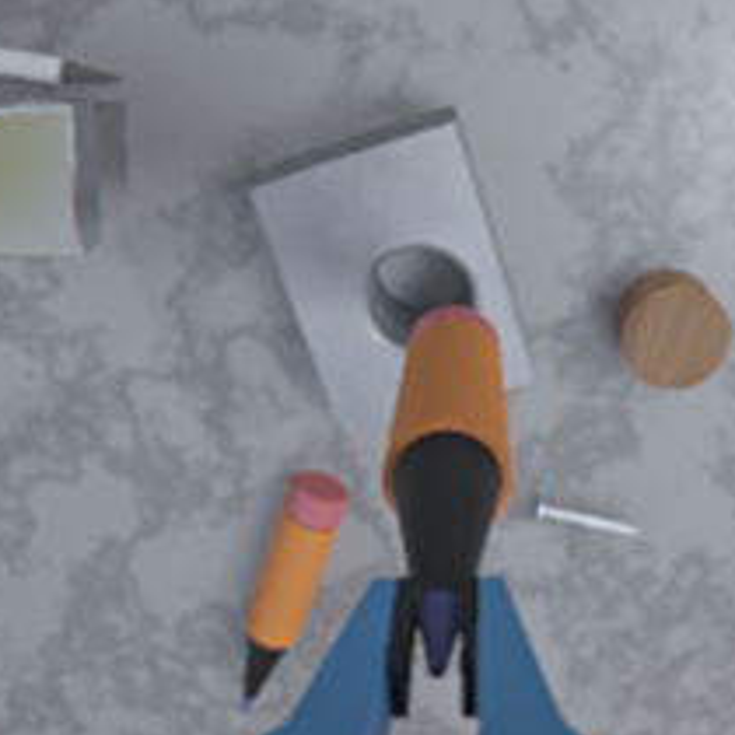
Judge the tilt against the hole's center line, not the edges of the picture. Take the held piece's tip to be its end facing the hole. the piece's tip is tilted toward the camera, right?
no
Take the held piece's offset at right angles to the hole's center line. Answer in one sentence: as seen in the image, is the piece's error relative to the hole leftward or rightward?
Its error is rightward.
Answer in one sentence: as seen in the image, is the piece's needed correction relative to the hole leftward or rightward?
Its needed correction is leftward.
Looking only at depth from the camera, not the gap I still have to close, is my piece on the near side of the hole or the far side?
It's on the near side.
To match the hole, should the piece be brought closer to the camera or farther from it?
Farther
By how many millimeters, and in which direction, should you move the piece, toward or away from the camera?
5.5 mm away from the camera
